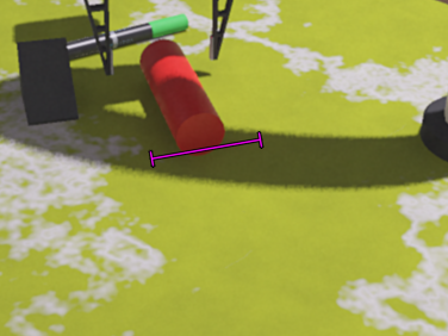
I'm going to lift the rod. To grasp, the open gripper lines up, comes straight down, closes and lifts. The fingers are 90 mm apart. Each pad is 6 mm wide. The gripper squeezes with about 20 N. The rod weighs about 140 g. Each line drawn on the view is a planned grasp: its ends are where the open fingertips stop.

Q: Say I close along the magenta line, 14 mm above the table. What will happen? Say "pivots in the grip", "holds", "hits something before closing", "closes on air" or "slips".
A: closes on air
